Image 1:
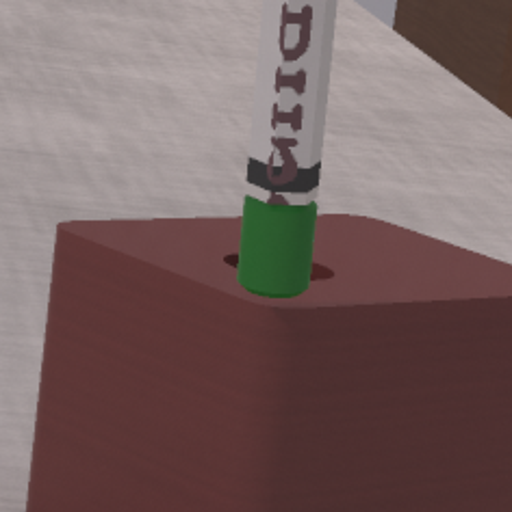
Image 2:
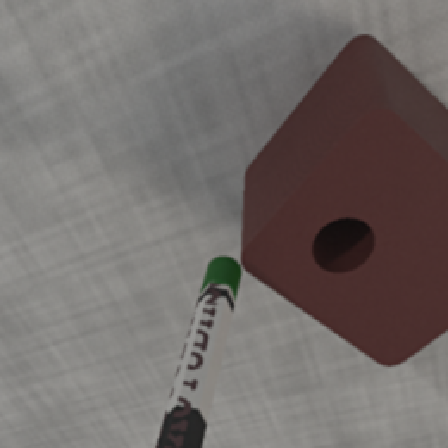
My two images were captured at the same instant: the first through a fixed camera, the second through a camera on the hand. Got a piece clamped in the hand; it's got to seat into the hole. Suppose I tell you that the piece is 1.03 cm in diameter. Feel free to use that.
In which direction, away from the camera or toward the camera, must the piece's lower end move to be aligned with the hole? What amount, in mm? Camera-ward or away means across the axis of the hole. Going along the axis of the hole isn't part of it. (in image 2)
toward, 1 mm
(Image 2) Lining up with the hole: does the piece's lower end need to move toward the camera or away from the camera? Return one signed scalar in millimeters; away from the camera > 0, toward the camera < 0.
-1
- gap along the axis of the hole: 4 mm
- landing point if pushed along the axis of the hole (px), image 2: (225, 262)
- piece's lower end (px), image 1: (272, 288)
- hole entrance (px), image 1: (279, 266)
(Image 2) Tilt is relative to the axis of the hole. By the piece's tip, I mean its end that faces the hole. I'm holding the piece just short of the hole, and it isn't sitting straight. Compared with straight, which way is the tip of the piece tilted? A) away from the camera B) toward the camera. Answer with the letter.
A
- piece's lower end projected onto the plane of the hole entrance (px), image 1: (269, 312)
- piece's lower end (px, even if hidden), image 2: (224, 269)
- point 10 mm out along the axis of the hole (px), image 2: (345, 267)
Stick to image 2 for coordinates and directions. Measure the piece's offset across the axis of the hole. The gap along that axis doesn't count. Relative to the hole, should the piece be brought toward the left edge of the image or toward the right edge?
It should be brought toward the right edge.
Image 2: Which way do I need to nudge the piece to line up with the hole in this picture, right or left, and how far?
Right, 33 mm
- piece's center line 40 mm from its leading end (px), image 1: (299, 9)
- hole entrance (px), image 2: (343, 246)
